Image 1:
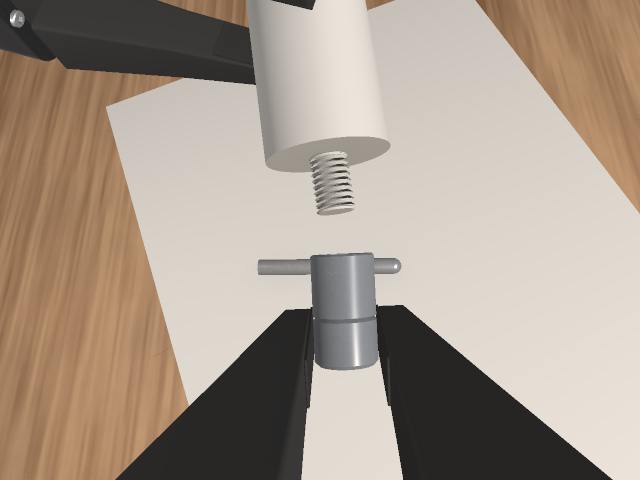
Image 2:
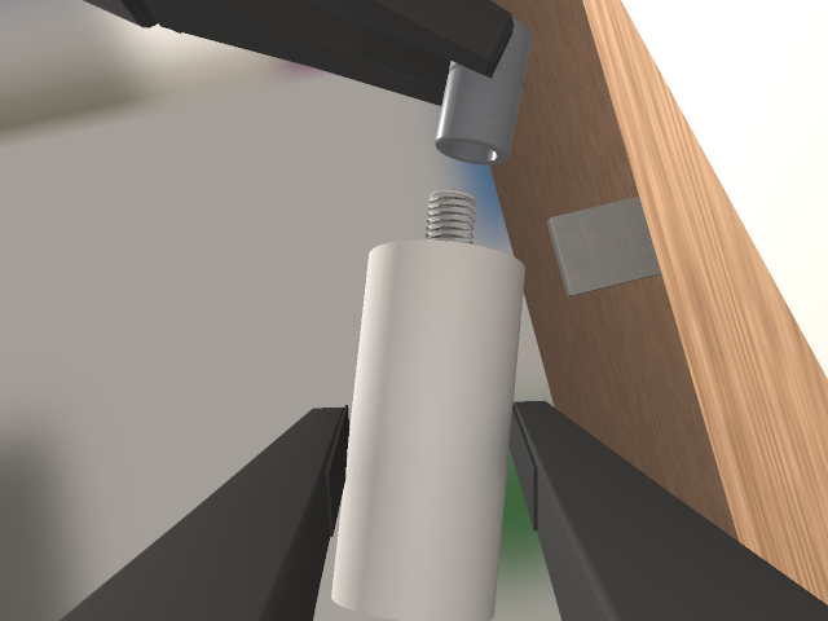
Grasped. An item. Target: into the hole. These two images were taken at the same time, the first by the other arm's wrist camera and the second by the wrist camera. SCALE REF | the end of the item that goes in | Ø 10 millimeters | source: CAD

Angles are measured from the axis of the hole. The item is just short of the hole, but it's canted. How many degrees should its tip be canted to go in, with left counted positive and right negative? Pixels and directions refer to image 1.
+6°
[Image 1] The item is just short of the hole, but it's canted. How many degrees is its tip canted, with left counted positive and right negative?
-6°
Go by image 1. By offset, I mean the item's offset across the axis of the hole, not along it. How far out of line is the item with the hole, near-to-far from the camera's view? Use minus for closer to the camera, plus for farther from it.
-2 mm
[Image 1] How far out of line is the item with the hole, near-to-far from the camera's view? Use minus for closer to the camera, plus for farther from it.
-2 mm
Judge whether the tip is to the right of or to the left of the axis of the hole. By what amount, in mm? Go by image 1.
1 mm left
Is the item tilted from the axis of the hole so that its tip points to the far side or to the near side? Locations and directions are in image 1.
Near side
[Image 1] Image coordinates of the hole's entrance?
(341, 254)
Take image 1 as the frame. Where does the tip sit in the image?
(336, 211)
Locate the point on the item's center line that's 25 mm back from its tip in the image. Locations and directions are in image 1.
(322, 116)
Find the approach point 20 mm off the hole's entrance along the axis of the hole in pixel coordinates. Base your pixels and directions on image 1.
(338, 175)
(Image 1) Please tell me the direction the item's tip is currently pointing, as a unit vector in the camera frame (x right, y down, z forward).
[0.14, 0.98, -0.11]
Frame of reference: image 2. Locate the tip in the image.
(453, 197)
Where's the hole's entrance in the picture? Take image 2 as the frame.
(471, 152)
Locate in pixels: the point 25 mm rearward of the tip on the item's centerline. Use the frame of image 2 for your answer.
(441, 314)
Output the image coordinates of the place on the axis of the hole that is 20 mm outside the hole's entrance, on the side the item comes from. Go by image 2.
(453, 243)
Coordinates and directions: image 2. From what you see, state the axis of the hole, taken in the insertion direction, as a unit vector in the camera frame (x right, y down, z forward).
[0.20, -0.97, 0.11]
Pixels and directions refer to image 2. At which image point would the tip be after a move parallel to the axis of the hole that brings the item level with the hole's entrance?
(462, 148)
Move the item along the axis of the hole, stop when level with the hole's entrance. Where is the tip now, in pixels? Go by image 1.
(338, 254)
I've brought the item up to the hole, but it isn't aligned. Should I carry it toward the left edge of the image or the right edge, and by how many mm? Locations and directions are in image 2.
The right edge, 2 mm
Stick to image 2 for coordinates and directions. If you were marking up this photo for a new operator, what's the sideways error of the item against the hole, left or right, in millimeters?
Left, 2 mm
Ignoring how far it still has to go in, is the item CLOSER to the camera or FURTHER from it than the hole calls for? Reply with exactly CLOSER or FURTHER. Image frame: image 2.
CLOSER
